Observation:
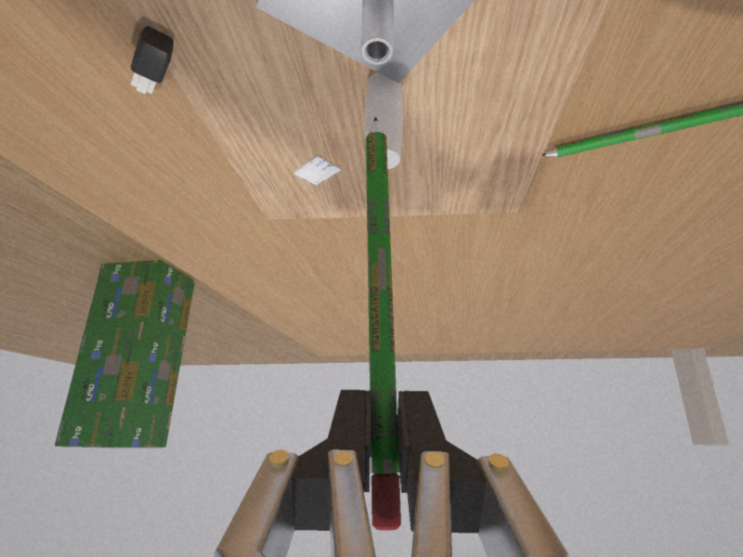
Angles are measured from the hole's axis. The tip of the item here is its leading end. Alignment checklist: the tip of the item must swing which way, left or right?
right
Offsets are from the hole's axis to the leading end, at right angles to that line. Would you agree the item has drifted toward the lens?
No
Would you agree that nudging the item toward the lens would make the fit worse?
No
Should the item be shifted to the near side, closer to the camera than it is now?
Yes
